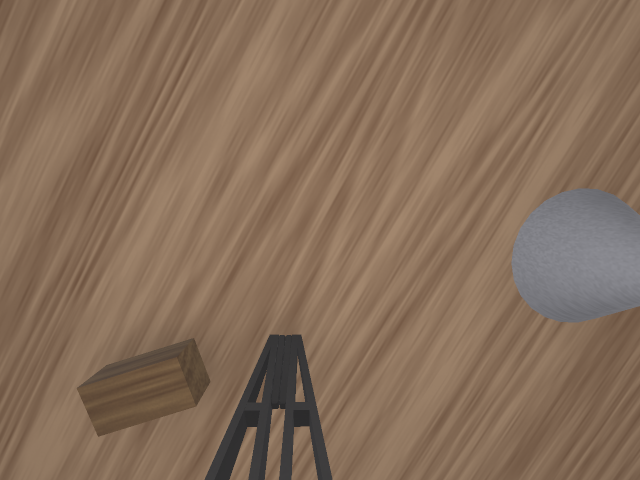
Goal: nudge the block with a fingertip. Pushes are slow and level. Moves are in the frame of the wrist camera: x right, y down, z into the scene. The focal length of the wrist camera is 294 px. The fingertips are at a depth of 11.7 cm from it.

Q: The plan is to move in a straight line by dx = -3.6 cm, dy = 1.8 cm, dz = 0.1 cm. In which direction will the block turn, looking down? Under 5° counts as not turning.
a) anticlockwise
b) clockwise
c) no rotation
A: b
